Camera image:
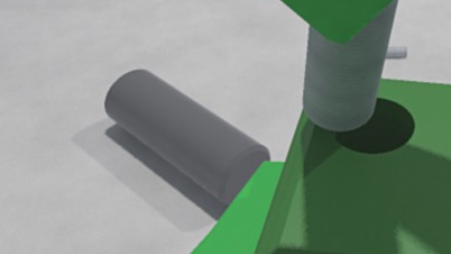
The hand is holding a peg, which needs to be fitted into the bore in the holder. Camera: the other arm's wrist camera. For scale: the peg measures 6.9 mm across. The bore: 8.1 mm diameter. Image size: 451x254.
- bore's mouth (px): (372, 123)
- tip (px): (338, 101)
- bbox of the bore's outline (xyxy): [329, 97, 414, 153]
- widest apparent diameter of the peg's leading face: 73 px
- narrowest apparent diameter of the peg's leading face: 57 px
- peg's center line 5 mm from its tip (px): (344, 66)
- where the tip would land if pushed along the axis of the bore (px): (338, 114)
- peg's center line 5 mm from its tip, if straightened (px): (339, 57)
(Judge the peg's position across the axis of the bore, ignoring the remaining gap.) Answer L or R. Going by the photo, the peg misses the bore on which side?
L
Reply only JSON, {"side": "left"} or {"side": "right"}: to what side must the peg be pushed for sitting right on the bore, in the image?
{"side": "right"}
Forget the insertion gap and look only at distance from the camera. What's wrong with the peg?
Too far from the camera.
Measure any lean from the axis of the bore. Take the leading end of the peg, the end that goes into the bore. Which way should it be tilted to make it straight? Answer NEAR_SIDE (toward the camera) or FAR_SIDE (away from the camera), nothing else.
NEAR_SIDE
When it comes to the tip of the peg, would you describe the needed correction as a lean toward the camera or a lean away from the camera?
Toward
